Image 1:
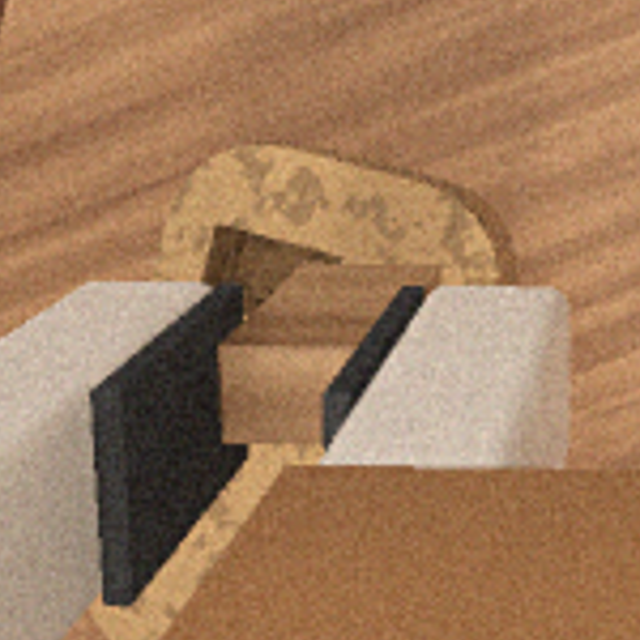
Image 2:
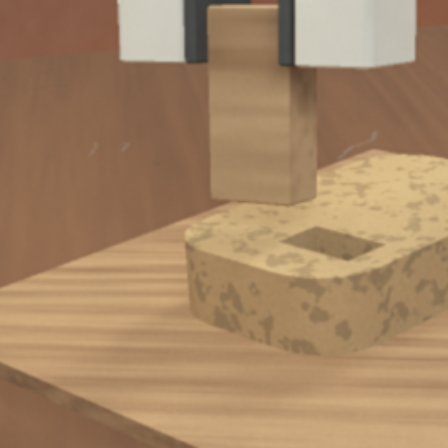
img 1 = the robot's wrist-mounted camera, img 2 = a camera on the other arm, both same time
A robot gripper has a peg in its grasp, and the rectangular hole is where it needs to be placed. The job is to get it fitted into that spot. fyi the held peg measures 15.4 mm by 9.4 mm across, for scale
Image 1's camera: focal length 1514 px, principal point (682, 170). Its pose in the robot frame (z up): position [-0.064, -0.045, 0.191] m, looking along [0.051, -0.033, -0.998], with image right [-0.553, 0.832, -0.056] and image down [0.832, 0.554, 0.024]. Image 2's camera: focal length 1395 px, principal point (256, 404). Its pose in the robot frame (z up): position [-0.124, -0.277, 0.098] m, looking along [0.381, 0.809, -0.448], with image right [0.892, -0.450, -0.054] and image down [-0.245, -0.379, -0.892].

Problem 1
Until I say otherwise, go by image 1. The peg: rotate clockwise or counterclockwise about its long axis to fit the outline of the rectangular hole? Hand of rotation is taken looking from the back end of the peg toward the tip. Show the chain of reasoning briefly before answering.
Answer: Across its tip, its midline runs from (306, 302) to (442, 304)
Matched to the rectangular hole, that would run from (307, 287) to (440, 320)
So it's rolled about 14° counterclockwise
Answer: Clockwise
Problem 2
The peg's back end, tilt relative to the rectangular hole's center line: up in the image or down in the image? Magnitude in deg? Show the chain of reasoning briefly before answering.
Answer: Tip at (374, 303)
30 mm back along its center line: (307, 390)
If it were straight, that would be at (291, 339)
The difference has a component of 53.5 px down in the image
At about 10.68 px/mm, that's 53.5 / 10.68 = 5.0 mm
Its back end leans asin(5.0 / 30) = 10° that way, so its tip points up in the image
Answer: Down, 10 deg
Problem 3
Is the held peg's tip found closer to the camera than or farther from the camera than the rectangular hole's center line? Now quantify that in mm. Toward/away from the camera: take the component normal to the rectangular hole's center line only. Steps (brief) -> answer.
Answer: Image 1: tip at (374, 303), rectangular hole at (269, 279)
Image 2: tip at (264, 199), rectangular hole at (331, 243)
Let g be the gap along the axis, d the offset away from image 1's camera, and s the offset downward in image 1
s ≈ 6.6 mm
In image 1 it looks -10.3 mm out along the axis: 0.33 g + 0.94 d - 0.05 s = -10.3
In image 2 it looks 7.8 mm out along the axis: 0.94 g - 0.05 d + 0.34 s = 7.8
Solving: g = 5.2 mm, d = -12.4 mm
Answer: Closer, 12.4 mm
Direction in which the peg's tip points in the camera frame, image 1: [0.01, -0.19, 0.98]
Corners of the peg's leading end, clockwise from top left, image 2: (211, 200), (240, 192), (316, 198), (289, 206)
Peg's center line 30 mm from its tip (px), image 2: (262, 17)
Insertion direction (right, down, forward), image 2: [0.05, 0.89, 0.45]
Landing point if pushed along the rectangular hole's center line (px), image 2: (265, 228)
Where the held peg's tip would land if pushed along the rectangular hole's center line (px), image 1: (386, 298)
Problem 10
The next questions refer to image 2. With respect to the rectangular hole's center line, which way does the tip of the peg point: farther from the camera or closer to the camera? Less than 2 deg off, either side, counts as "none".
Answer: Closer
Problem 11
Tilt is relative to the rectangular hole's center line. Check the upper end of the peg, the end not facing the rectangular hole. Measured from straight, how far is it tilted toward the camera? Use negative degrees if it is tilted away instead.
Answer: -9°
